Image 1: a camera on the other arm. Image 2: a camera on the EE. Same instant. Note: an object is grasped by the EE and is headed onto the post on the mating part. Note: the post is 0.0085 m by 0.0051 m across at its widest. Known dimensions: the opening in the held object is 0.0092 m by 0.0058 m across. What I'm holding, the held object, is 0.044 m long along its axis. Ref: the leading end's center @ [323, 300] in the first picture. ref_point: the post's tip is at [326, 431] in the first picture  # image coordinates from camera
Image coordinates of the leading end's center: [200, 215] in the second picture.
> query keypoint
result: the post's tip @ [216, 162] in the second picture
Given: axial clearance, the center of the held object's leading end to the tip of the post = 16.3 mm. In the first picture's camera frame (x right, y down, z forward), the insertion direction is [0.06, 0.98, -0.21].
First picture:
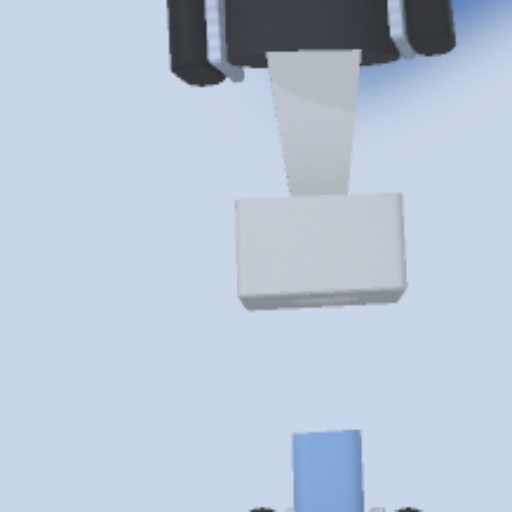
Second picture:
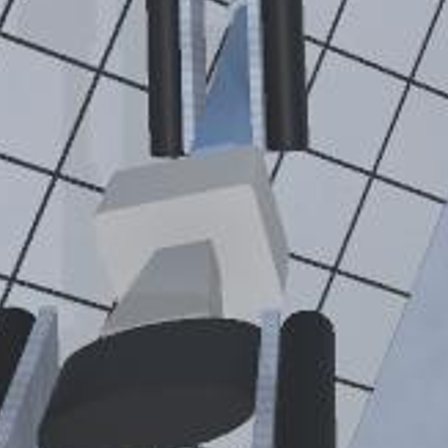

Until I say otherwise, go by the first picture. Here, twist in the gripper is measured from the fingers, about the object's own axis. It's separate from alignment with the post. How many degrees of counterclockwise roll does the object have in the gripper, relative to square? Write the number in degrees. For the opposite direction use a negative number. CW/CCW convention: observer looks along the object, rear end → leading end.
+13.8

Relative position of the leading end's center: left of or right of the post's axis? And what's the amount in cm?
0.02 cm right

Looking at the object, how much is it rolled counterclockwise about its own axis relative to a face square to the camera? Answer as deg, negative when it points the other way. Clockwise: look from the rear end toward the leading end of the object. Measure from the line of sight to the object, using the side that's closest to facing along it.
+0.3
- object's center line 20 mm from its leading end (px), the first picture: [317, 148]
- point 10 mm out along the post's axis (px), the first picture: [323, 350]
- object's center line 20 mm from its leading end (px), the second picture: [179, 294]
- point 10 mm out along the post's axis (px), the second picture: [208, 193]
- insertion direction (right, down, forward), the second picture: [0.06, -0.26, 0.96]
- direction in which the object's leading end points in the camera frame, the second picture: [0.06, -0.26, 0.96]
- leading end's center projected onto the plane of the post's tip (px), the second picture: [215, 161]
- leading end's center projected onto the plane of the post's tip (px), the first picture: [327, 431]
